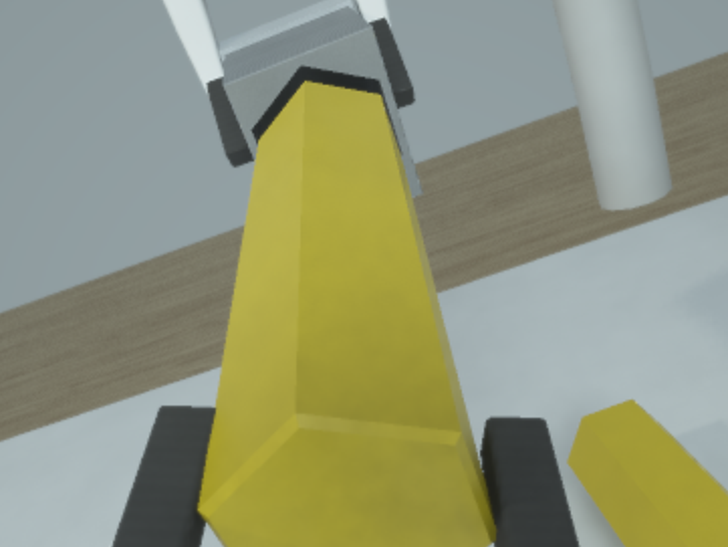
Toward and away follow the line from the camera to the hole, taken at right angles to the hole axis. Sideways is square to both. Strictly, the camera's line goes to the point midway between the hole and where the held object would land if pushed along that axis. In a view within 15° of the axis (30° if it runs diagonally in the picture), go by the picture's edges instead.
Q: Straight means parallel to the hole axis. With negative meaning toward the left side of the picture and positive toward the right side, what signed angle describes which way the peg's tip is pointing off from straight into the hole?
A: +7°
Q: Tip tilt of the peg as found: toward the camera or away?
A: As found, the tip is tilted 3° toward the camera.
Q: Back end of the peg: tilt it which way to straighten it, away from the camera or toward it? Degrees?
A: Toward the camera, 3°
